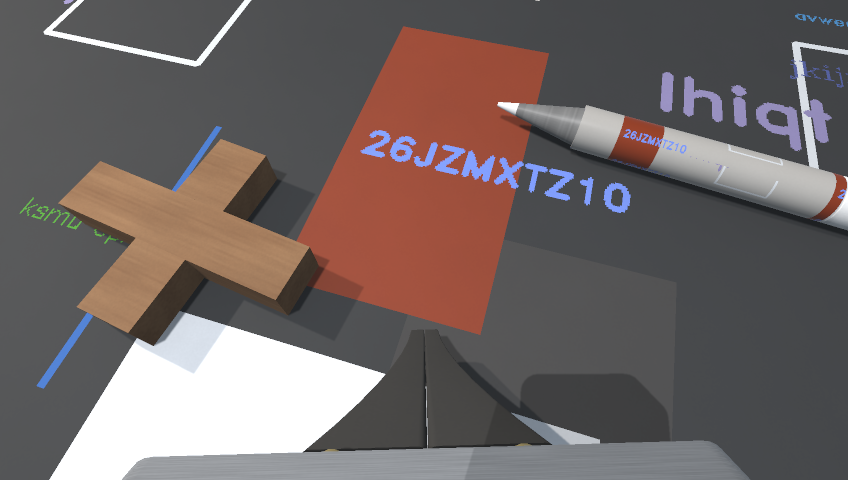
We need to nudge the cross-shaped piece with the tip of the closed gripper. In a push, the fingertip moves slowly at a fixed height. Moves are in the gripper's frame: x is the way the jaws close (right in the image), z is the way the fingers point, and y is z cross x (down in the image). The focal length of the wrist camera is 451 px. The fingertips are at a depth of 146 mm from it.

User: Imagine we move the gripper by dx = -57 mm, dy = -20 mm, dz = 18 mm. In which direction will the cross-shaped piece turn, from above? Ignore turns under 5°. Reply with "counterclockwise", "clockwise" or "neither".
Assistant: neither

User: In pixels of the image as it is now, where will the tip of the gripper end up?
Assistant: (260, 278)

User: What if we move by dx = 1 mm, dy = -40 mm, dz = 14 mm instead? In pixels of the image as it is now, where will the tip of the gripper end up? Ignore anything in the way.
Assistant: (424, 219)

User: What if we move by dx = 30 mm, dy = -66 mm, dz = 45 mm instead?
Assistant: (497, 137)
